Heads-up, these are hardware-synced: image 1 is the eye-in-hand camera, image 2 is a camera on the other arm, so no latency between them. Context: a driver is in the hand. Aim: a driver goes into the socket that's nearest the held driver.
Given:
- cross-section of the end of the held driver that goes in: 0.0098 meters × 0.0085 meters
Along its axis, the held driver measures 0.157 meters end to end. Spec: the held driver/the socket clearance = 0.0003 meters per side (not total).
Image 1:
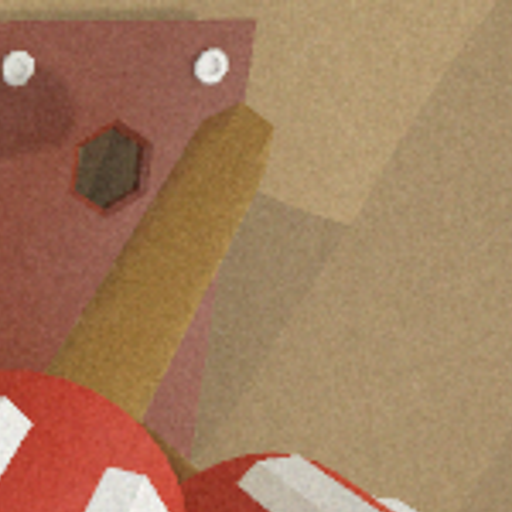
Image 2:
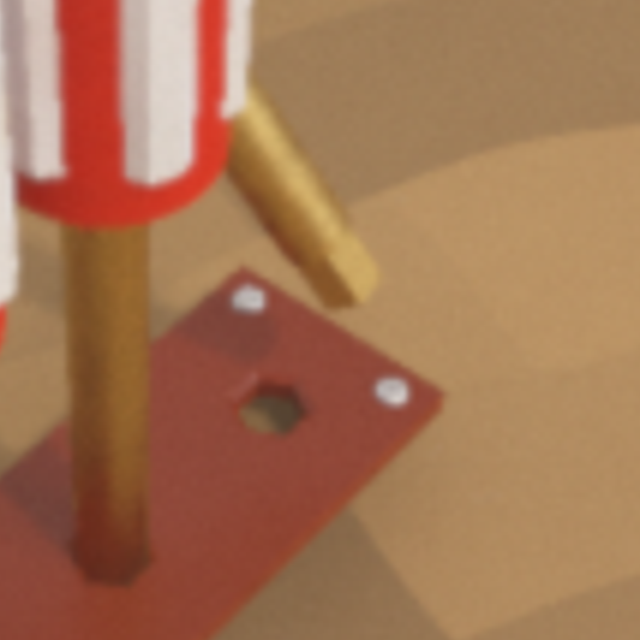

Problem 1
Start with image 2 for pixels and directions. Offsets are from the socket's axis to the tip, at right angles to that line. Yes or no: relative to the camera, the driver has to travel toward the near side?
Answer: No

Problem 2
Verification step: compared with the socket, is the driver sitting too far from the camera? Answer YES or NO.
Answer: NO

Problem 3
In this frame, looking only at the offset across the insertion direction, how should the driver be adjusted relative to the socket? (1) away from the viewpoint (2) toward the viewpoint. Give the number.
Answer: 1

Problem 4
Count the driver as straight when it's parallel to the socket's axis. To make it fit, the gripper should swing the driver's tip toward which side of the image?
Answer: Left

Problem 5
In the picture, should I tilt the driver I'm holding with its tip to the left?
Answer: Yes

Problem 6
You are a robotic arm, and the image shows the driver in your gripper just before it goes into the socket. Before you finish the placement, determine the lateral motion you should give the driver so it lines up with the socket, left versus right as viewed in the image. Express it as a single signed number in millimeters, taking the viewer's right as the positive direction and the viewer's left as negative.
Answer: -9.0 mm

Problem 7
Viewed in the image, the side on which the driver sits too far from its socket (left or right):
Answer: Right
